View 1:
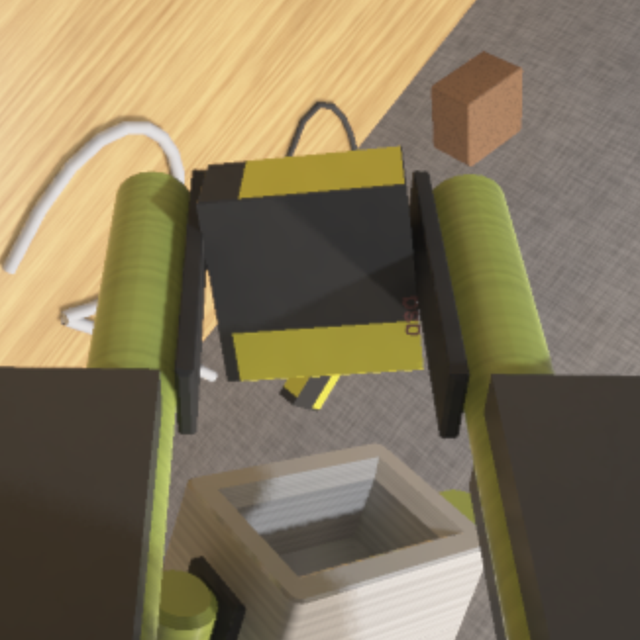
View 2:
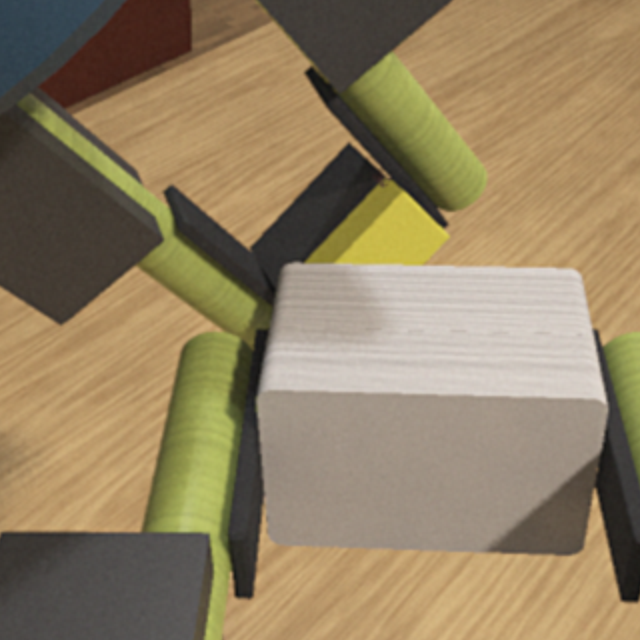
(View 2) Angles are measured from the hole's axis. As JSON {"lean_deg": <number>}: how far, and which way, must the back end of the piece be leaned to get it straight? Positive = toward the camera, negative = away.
{"lean_deg": 10}
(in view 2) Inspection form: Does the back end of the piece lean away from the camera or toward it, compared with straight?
The back end leans 10° away from the camera.
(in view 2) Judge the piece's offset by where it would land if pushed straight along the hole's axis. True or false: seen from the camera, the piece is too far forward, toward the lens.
False
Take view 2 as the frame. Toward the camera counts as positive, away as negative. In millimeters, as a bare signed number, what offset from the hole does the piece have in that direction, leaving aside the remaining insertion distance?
-4.8
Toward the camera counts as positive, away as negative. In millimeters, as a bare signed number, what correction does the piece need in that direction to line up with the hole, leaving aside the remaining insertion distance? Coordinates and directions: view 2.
4.8
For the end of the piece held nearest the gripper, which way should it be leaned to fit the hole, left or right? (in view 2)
right
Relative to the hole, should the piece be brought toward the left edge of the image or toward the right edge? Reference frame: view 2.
It should be brought toward the right edge.
